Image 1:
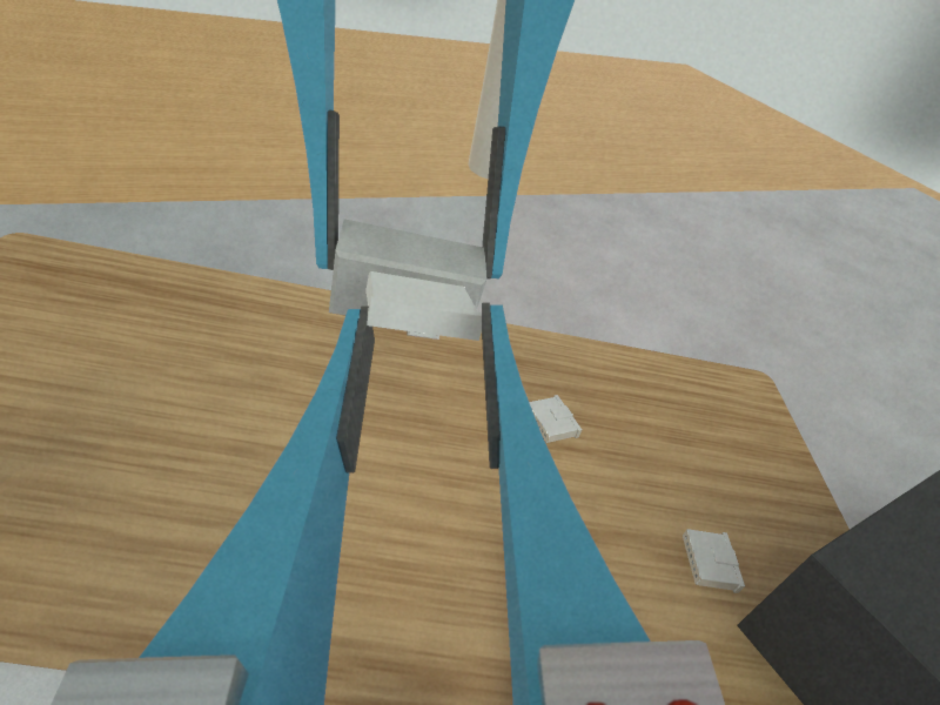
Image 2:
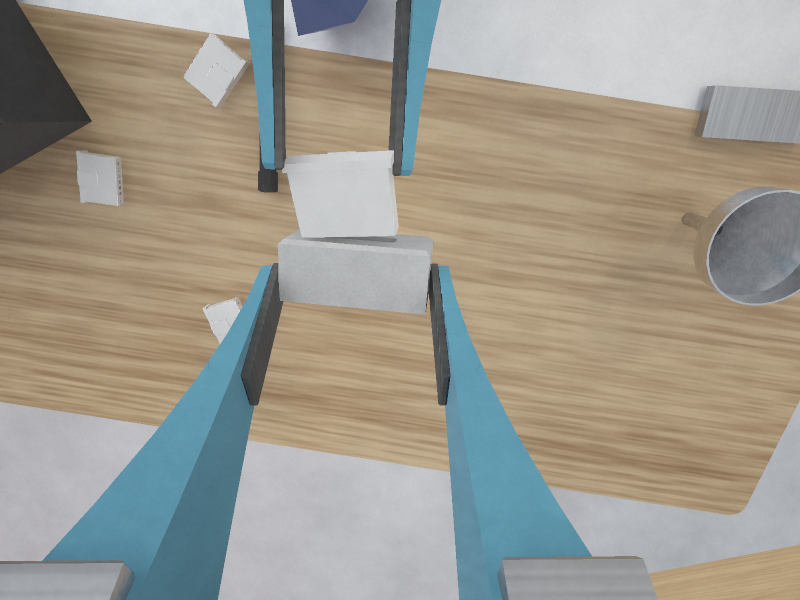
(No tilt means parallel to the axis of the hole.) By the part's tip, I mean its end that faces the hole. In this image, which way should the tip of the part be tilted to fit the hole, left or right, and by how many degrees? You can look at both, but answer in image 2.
Left, 10 degrees
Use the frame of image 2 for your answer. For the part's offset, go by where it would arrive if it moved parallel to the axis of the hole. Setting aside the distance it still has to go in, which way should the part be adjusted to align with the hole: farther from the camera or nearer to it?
Farther
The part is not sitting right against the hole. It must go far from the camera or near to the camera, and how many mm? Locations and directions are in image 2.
Far from the camera, by 5.5 mm.
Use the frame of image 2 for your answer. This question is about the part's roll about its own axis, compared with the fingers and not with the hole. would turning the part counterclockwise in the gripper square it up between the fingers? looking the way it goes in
yes
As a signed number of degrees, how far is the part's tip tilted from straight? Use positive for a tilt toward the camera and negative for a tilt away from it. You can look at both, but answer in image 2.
-15°
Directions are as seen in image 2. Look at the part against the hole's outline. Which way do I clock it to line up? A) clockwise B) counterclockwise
B
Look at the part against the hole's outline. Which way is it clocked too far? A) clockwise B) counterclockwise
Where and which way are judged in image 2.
A
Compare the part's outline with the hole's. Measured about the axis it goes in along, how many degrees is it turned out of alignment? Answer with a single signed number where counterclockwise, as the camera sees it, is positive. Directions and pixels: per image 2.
-2 degrees
